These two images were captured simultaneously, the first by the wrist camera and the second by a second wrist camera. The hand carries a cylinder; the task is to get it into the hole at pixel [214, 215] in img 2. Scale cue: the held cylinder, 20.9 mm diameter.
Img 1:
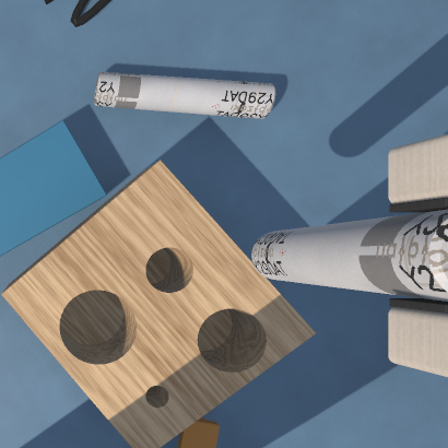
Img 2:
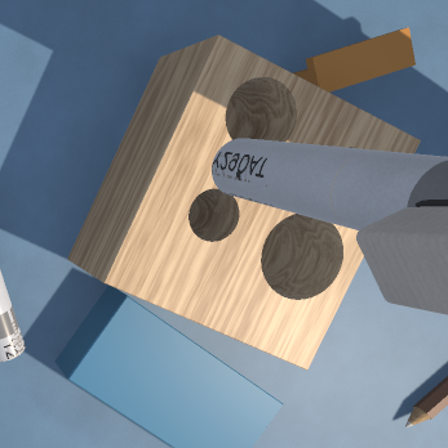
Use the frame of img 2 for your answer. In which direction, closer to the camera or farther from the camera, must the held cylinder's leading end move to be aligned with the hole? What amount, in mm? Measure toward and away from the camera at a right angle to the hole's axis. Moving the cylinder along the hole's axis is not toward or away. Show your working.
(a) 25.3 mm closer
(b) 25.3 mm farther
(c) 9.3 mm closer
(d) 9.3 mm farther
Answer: Img 2: leading end at [237, 166], hole at [214, 215]
Img 1: leading end at [277, 255], hole at [169, 270]
Let g be the gap along the axis, d the offset away from img 2's camera, and s the offset downward in img 2
s ≈ -20.6 mm
In img 2 it looks 3.8 mm out along the axis: 0.53 g + 0.85 d + 0.06 s = 3.8
In img 1 it looks -19.2 mm across the axis (down is positive): 0.97 d - 0.26 s = -19.2
Solving: g = 50.1 mm, d = -25.3 mm
Answer: b
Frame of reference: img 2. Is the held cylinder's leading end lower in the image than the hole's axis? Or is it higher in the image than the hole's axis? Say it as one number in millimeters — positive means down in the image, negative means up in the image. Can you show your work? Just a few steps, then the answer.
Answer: Leading end at [237, 166], hole at [214, 215]
Gap along the axis ≈ 50.3 mm
Pushed straight in, it lands at [169, 164]
Its miss has a component of 44.9 px up in the image
Scale that way ≈ 2.18 px/mm
Offset = 44.9 / 2.18 = 20.6 mm
Answer: -20.6
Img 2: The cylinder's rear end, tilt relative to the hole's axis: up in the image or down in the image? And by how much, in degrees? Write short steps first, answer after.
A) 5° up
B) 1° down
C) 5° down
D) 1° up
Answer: Leading end at [237, 166]
50 mm back along its center line: [347, 187]
If it were straight, that would be at [351, 170]
The difference has a component of 16.5 px down in the image
At about 3.74 px/mm, that's 16.5 / 3.74 = 4.4 mm
Its rear end leans asin(4.4 / 50) = 5° that way, so its leading end points up in the image
Answer: C
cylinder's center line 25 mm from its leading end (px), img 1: [305, 255]
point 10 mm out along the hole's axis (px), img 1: [174, 271]
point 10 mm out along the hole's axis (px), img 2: [226, 217]
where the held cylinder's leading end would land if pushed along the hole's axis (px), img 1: [230, 251]
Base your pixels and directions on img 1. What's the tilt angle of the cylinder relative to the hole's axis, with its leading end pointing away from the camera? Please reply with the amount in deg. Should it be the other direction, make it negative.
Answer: 5
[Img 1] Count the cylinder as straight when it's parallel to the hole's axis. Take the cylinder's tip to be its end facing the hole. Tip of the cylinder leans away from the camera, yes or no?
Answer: Yes
